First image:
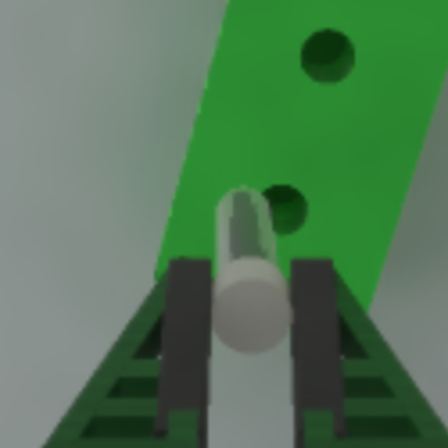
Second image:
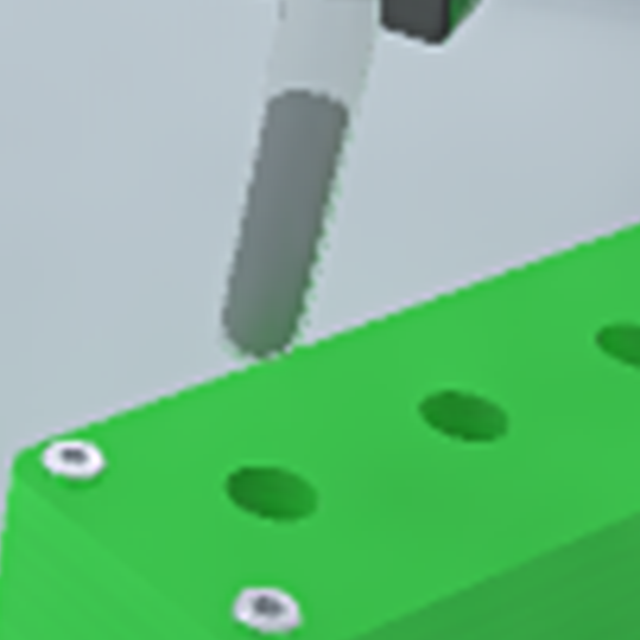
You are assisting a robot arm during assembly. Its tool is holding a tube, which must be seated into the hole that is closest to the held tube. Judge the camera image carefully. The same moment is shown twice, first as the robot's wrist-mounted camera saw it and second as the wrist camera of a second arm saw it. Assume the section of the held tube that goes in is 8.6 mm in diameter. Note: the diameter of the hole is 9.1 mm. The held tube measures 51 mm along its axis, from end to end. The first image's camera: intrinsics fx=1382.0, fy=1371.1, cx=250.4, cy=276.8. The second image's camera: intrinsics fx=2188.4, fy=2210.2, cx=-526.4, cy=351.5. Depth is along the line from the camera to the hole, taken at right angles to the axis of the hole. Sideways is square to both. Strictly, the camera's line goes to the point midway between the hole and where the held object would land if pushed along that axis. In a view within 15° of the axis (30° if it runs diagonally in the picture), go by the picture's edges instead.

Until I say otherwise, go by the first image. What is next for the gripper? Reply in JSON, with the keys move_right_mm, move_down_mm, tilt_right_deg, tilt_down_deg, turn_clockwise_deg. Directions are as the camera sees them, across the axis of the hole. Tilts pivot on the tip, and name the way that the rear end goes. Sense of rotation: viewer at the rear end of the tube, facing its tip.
{"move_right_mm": 6.5, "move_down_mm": 3.5, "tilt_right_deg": -2, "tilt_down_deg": -2, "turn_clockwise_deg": 0}

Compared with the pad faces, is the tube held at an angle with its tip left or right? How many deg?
Left, 1.6°
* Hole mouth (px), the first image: (281, 210)
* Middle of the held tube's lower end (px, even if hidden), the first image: (243, 206)
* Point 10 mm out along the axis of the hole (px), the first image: (282, 224)
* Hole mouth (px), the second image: (272, 493)
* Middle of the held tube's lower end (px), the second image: (251, 357)
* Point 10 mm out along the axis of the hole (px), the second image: (291, 410)
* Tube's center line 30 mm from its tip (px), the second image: (312, 91)
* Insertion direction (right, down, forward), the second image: [0.01, 0.84, 0.55]
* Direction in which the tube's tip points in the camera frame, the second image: [0.02, 0.81, 0.59]
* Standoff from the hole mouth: 11.6 mm
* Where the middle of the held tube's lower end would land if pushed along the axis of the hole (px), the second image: (231, 451)
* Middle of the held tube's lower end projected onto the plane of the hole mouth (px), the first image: (243, 190)

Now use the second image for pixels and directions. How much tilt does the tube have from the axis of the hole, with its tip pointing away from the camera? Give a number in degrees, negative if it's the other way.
2.7

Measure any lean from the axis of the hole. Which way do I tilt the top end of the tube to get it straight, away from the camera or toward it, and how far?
Away from the camera, 2.7 degrees

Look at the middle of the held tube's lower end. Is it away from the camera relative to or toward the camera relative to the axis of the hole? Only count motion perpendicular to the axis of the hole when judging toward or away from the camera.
Away

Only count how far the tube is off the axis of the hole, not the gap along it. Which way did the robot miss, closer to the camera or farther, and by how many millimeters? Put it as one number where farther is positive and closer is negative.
+5.7 mm
